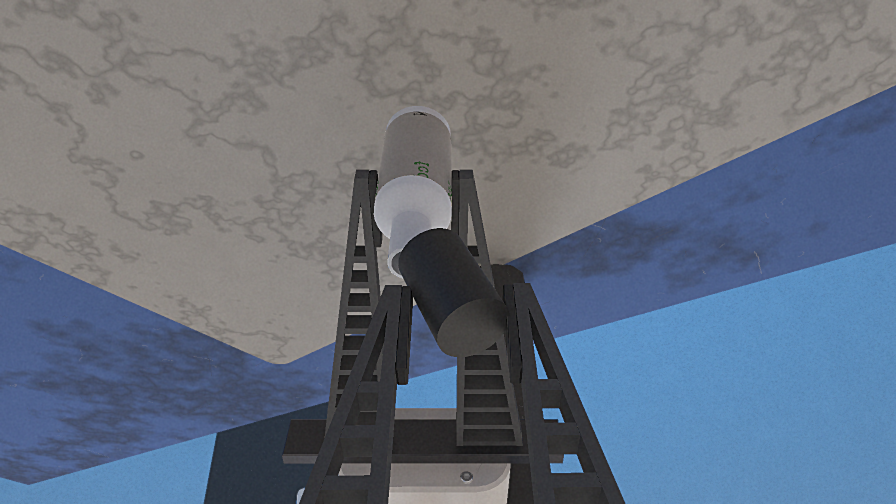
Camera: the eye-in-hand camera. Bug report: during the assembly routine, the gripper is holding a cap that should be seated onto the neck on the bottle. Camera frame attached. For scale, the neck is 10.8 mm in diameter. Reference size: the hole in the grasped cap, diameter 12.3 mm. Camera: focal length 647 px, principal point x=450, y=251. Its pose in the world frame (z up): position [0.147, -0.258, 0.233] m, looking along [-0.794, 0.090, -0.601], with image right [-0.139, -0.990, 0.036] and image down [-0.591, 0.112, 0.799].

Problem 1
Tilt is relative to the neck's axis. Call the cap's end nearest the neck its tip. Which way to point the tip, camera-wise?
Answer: Toward the camera.

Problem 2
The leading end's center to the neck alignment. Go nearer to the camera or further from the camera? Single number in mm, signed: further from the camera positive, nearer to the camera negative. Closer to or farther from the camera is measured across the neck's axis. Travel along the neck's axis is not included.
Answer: 5.8

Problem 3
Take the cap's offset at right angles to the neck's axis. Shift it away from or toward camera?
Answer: Away

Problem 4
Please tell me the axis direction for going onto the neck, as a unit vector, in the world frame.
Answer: [-0.24, 0.00, -0.97]

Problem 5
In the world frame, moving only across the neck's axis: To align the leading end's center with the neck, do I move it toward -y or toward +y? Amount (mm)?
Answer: +y, 6.4 mm

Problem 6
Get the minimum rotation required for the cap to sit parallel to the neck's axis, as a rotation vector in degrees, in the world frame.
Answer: [-21, 3, 5]

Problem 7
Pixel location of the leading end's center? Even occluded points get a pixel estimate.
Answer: x=430, y=256

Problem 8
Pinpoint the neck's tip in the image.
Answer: x=409, y=263

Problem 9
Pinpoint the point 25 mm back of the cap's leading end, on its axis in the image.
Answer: x=472, y=325

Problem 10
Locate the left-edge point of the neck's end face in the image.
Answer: x=387, y=262

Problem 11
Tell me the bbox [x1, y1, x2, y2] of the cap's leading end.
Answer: [397, 227, 462, 283]

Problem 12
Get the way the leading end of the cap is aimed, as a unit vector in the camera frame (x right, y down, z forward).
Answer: [-0.37, -0.59, 0.72]

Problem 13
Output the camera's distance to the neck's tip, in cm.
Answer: 16.2 cm

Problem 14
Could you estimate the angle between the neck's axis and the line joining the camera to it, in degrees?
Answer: 41°

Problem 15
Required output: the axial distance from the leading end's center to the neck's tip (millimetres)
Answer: 3.5 mm

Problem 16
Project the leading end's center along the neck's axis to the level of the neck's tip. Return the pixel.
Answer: x=431, y=246
